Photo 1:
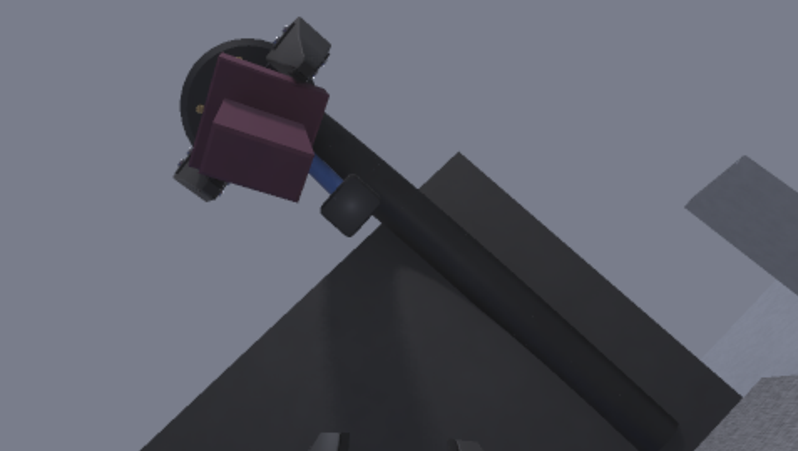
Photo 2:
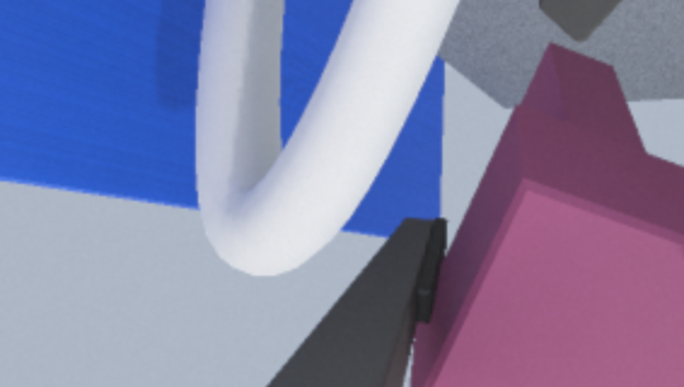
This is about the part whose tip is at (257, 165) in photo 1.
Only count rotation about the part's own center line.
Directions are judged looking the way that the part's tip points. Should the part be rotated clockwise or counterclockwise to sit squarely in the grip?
counterclockwise
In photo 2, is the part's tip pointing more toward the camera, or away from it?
away
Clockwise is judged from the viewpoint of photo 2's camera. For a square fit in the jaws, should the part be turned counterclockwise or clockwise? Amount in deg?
21° counterclockwise
